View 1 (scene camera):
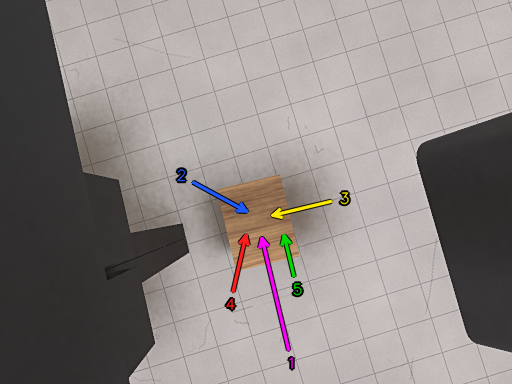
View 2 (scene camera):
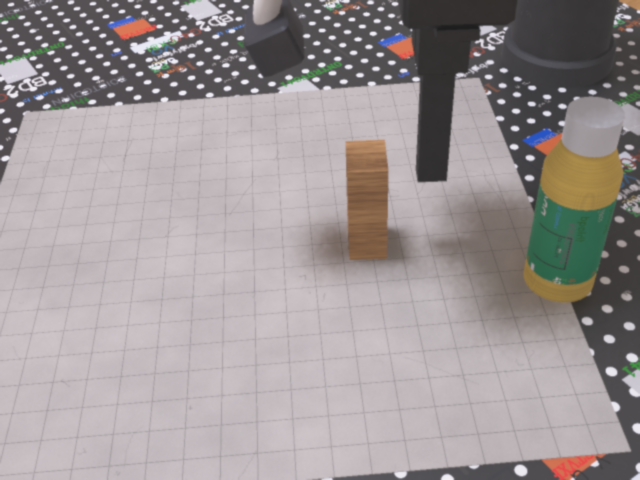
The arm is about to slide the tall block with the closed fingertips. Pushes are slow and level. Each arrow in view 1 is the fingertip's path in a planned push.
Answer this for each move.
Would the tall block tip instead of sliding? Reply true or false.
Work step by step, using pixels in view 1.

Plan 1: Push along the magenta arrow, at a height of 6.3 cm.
Center of mass: (257, 220)
Path: (288, 349) to (261, 238)
The push is 6.3 cm up, and the edge of the base is 1.5 cm past the center of mass.
Tipping takes table friction over about 0.2, and most tables have more.
Answer: true
